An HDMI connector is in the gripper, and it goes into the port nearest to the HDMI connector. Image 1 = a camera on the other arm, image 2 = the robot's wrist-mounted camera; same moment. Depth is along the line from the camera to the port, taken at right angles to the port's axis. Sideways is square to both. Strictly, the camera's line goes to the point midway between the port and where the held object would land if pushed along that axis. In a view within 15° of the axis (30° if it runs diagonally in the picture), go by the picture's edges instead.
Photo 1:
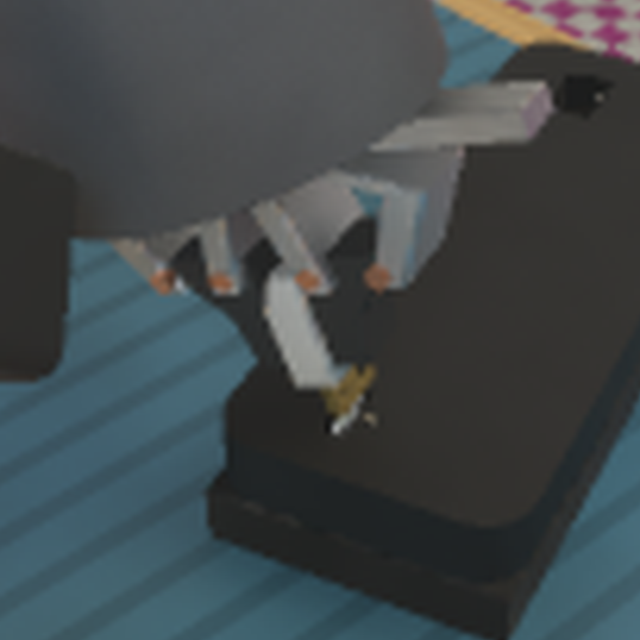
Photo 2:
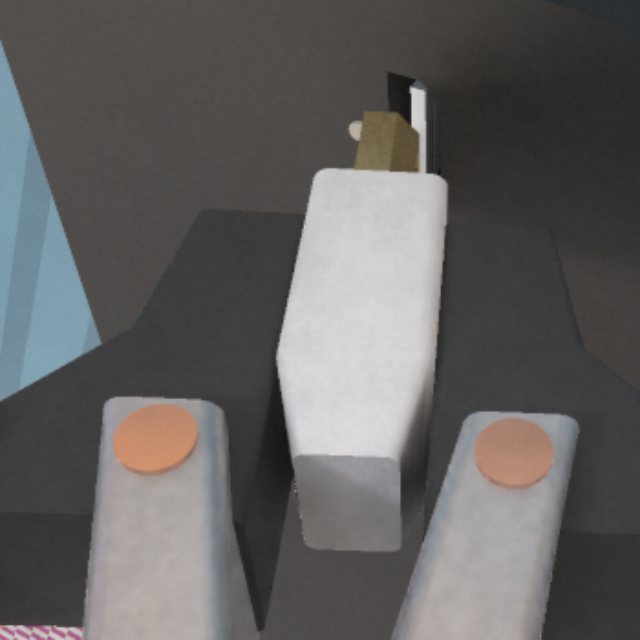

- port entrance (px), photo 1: (346, 411)
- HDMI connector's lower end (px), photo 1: (350, 397)
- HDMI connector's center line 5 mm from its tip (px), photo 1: (342, 377)
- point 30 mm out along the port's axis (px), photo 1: (344, 296)
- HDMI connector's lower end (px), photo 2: (393, 174)
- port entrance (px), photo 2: (414, 145)
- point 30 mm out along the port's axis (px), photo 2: (232, 399)
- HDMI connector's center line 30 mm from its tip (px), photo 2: (354, 471)
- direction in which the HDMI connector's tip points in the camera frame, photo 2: [0.00, -0.70, 0.71]
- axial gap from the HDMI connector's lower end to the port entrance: 3.4 mm
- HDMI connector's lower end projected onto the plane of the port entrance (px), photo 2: (409, 152)
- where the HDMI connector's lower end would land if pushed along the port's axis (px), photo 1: (350, 409)
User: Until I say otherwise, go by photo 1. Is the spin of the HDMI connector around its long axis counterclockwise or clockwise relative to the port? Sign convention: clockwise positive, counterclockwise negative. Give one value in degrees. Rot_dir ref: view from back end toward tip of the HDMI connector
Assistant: 1
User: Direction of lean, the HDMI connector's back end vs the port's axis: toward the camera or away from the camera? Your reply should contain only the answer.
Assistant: away
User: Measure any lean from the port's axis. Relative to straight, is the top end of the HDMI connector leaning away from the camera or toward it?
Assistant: It leans 10 degrees away from the camera.
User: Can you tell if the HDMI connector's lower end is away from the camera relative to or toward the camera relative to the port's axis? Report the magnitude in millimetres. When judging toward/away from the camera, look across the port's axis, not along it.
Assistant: away, 0.6 mm
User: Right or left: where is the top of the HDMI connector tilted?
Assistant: left
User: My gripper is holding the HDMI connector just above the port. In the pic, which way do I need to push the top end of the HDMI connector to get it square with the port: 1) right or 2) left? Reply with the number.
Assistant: 1
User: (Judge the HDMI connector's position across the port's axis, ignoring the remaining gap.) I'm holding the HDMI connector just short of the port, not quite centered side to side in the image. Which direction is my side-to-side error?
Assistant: Rightward.
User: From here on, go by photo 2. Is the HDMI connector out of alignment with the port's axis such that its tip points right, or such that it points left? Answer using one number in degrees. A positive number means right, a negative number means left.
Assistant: -18
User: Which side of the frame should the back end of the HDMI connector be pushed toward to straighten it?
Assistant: Left
